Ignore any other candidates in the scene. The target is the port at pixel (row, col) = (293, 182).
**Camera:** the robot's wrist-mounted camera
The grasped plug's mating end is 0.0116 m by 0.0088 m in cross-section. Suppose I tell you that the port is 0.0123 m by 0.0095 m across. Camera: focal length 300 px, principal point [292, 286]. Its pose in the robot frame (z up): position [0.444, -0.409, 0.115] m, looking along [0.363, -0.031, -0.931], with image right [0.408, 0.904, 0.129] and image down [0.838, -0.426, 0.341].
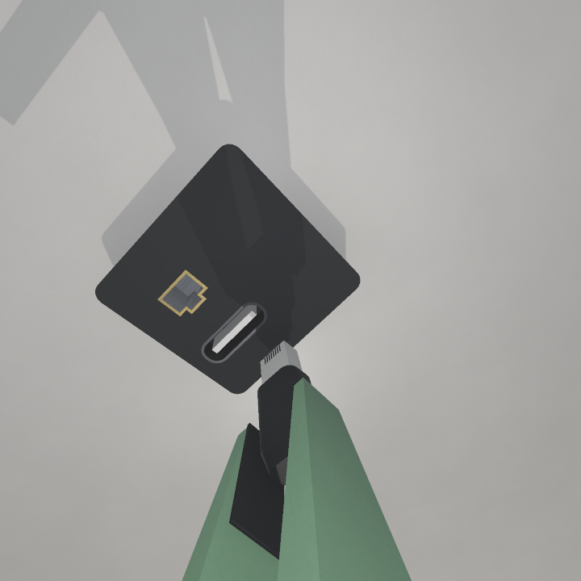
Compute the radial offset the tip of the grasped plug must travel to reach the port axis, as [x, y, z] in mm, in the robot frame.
[-33.1, -19.1, 0.0]

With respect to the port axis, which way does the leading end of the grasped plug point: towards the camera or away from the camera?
Towards

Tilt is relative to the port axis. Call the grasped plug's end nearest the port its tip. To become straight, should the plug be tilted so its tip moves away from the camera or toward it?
It should be tilted so its tip moves away from the camera.

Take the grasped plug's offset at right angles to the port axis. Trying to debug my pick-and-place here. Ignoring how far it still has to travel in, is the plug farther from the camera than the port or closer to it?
Farther

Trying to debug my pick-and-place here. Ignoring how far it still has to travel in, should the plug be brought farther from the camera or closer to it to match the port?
Closer

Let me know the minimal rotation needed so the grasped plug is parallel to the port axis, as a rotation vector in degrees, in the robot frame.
[-1, -4, 0]

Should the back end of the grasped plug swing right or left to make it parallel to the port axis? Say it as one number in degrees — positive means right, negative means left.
-2

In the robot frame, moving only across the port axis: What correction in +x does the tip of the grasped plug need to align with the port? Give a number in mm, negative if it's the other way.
-33.1

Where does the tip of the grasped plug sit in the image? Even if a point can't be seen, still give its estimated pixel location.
[278, 355]

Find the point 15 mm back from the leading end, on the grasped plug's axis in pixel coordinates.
[283, 385]

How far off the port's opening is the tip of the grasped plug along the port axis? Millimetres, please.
6.7 mm

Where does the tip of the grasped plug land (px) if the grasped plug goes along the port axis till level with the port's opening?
[277, 345]

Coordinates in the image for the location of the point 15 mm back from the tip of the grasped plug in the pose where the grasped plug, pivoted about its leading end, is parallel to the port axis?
[282, 383]
